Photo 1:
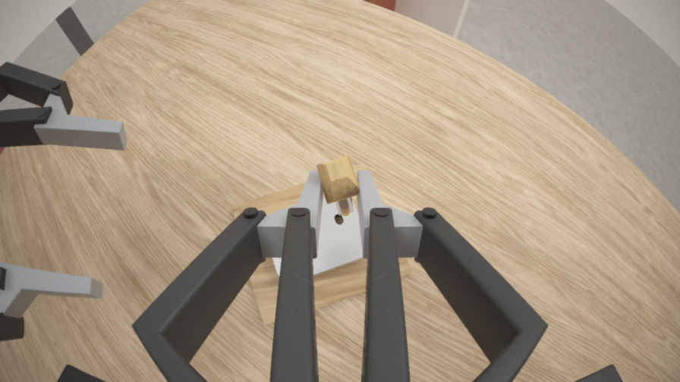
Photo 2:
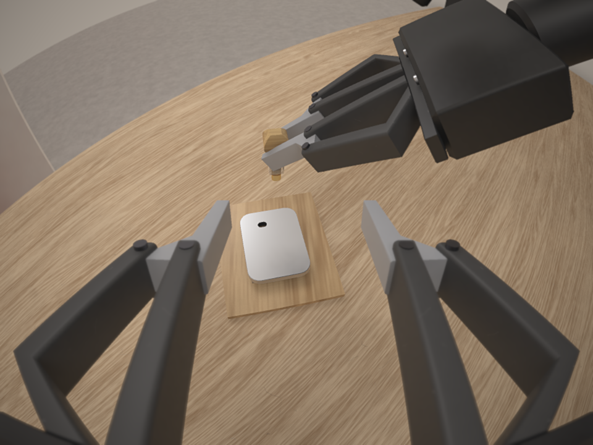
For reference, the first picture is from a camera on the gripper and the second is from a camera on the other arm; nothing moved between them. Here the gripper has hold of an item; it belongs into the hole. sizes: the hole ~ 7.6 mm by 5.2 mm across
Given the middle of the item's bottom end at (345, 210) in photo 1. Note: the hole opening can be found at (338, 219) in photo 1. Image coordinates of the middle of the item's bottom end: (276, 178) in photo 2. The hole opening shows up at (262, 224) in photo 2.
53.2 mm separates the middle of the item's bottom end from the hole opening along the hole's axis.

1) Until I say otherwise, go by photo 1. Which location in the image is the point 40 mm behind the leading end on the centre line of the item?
(337, 176)
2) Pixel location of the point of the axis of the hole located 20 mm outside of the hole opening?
(338, 209)
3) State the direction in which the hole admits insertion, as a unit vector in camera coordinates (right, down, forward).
[0.00, 0.41, 0.91]
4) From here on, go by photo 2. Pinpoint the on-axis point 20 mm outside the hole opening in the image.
(260, 209)
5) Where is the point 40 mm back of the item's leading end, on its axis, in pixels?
(275, 137)
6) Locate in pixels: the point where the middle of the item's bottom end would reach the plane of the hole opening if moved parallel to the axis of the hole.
(278, 223)
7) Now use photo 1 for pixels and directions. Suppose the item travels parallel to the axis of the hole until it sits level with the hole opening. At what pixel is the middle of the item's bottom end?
(343, 237)
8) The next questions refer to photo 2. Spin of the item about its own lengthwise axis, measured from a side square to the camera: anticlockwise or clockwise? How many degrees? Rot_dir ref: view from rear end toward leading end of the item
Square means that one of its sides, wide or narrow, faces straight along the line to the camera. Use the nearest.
Can't tell exactly from this view: somewhere between 25° clockwise and 12° anticlockwise. I'd look again from closer, or from another side.
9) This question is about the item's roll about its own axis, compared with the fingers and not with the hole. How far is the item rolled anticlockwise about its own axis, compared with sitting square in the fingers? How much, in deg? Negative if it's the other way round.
16
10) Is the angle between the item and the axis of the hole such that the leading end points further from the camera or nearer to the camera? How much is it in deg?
Further, 5°
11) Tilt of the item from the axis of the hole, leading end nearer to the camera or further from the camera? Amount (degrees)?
Further, 5°
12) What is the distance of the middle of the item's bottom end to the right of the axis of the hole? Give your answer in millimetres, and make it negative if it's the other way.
13.5
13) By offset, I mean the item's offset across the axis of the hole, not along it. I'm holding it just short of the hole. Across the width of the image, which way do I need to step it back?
To the left.
